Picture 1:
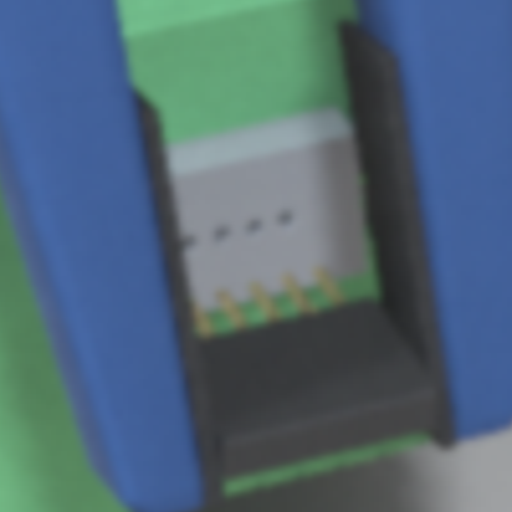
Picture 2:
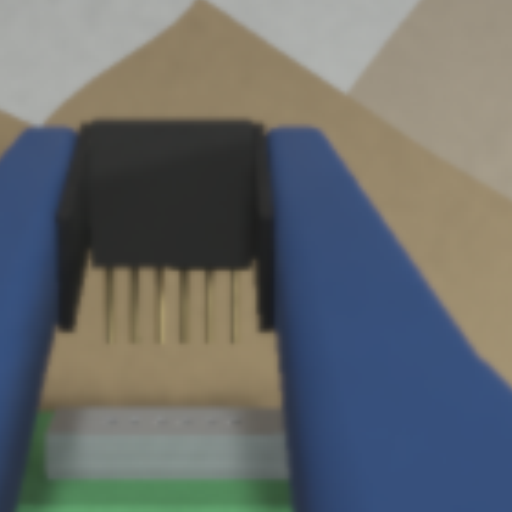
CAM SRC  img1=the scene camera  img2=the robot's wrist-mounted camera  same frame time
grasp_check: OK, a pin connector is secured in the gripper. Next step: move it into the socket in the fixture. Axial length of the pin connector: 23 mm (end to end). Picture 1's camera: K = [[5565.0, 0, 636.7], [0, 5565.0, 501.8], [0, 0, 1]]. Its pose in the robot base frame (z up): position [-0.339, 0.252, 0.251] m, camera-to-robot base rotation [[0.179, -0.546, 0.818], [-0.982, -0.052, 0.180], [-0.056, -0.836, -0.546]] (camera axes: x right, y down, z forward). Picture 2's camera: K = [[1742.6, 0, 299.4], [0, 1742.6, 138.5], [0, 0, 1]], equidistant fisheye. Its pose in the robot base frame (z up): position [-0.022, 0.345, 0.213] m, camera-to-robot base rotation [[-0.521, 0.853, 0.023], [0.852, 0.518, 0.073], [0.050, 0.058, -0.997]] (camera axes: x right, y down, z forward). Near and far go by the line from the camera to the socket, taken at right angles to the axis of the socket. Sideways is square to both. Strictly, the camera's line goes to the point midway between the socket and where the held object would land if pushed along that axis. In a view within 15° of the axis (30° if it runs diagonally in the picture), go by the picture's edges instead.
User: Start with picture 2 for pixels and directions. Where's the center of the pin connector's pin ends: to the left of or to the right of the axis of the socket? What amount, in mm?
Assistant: 0.0 mm
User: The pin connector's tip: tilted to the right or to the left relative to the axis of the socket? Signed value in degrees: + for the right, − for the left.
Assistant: -0.1
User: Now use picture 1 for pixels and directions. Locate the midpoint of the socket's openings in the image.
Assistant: (206, 239)
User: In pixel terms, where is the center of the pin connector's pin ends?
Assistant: (238, 289)
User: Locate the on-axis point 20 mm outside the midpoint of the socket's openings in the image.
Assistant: (287, 364)
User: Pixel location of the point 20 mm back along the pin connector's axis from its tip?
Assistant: (320, 418)
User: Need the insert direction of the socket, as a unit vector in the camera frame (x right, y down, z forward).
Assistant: [-0.36, -0.49, 0.79]
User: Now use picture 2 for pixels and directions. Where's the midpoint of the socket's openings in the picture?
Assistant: (172, 421)
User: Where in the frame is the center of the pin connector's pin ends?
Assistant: (172, 343)
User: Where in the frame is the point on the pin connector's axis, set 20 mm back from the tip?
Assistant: (171, 147)
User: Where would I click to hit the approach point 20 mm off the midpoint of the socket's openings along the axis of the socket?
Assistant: (171, 227)
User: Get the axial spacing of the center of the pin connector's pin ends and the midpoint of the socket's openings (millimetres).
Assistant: 8.1 mm
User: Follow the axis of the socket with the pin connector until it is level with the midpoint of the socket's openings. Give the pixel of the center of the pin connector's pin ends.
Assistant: (172, 421)
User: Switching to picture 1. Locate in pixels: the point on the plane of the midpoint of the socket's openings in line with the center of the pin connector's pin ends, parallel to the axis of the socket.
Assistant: (206, 240)
